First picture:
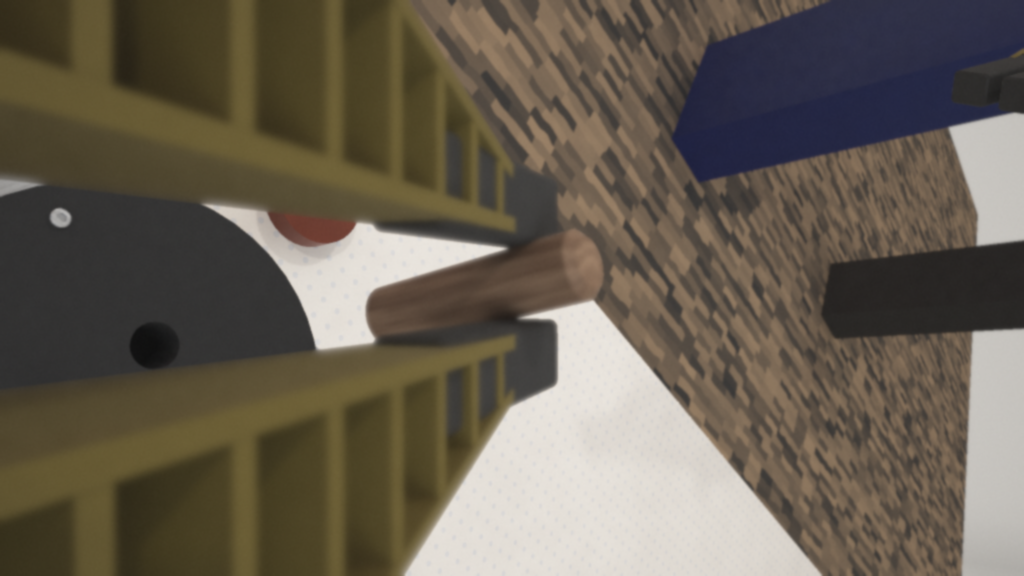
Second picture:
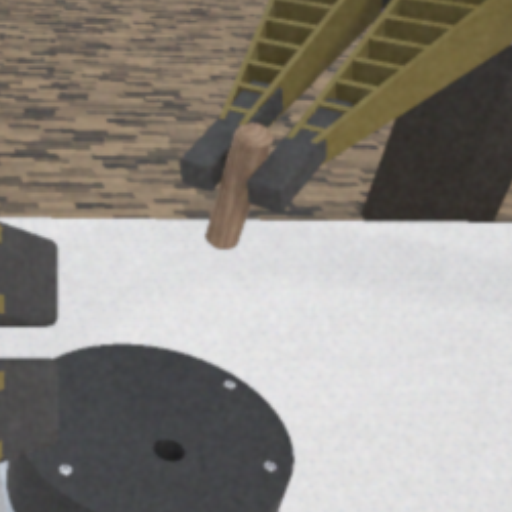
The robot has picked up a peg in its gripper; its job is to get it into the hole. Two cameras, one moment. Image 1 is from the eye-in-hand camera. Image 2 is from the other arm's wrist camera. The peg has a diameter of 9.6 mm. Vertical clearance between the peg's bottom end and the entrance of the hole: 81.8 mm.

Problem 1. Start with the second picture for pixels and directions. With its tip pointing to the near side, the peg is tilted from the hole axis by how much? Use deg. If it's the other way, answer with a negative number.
-11
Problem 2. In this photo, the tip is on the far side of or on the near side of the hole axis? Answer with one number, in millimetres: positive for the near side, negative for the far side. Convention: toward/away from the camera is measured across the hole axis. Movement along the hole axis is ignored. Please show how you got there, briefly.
The second picture: tip at (220, 241), hole at (169, 450)
The first picture: tip at (382, 318), hole at (155, 345)
Let g be the gap along the axis, d the offset away from the second picture's camera, and s the offset to the right in the second picture
s ≈ -1.1 mm
In the second picture it looks 60.4 mm out along the axis: 0.76 g + 0.65 d = 60.4
In the first picture it looks 31.8 mm out along the axis: 0.36 g - 0.87 d - 0.33 s = 31.8
Solving: g = 81.5 mm, d = -2.4 mm
Final answer: +2.4
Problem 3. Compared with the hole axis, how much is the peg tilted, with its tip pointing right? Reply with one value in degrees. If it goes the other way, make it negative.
-2
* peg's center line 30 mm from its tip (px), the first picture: (544, 275)
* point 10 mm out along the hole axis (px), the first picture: (173, 343)
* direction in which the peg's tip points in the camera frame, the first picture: [-0.82, 0.21, 0.53]
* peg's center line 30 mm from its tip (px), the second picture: (248, 153)
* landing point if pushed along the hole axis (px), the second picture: (164, 454)
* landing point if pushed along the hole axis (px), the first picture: (167, 344)
